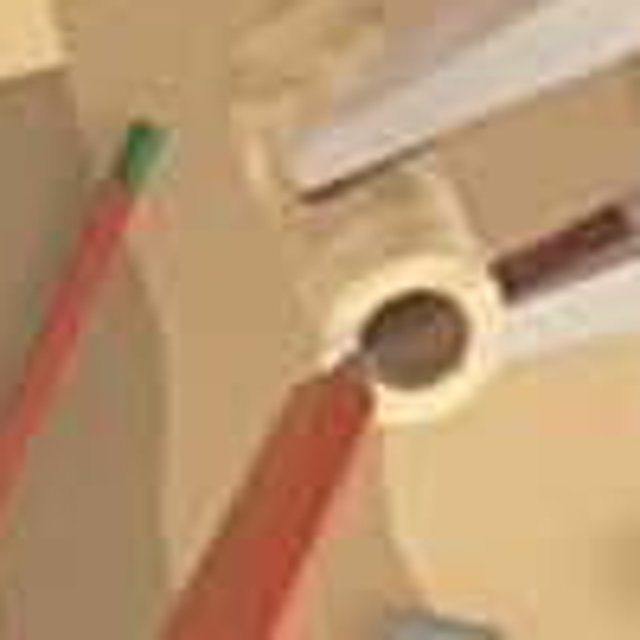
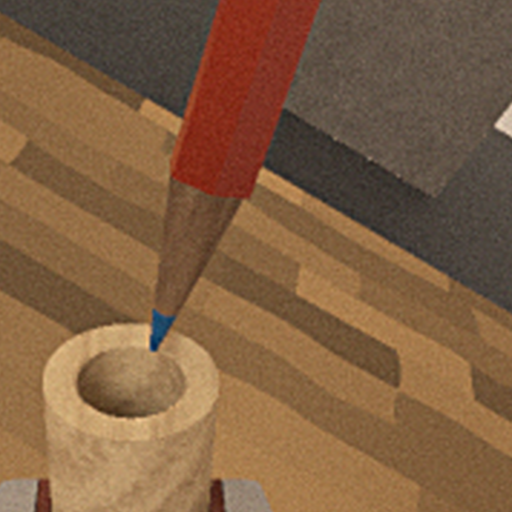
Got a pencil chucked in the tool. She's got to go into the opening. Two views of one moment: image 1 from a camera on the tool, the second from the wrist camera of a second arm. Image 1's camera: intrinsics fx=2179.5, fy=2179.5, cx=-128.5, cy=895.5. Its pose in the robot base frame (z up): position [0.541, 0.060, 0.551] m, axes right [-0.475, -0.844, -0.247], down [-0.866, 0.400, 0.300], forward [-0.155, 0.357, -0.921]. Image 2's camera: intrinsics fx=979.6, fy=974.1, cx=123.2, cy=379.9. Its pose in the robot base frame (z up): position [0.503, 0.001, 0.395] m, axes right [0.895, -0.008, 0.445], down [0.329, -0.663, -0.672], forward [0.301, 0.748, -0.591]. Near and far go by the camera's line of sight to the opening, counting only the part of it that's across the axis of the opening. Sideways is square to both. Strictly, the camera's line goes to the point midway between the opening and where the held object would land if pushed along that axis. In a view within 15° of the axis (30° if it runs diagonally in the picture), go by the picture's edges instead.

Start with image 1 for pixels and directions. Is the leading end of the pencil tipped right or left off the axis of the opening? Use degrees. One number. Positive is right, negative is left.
14

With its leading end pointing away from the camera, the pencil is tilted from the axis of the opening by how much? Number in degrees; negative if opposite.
15

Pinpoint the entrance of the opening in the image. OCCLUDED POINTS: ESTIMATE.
(414, 342)

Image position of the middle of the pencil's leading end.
(365, 346)

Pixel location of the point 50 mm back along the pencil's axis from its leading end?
(256, 570)

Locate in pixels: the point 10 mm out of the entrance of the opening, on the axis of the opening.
(434, 395)

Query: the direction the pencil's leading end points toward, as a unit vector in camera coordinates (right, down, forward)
[0.34, -0.52, 0.78]

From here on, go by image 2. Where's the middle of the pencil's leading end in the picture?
(152, 349)

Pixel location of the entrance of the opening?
(130, 378)

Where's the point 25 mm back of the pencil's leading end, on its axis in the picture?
(237, 95)

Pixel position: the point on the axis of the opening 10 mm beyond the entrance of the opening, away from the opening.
(131, 292)

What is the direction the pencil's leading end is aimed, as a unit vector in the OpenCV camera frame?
[-0.27, 0.85, 0.46]

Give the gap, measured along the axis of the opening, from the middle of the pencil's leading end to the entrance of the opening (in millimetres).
0.3 mm

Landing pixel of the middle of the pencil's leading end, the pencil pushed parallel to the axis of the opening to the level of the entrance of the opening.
(152, 352)

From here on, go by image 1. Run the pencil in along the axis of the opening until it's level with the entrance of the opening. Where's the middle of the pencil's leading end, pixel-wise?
(365, 344)

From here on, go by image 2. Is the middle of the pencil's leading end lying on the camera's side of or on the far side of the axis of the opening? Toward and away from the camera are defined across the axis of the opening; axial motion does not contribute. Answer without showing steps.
far side

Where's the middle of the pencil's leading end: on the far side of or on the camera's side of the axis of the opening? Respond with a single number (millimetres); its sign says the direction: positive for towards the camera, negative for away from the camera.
-3.9
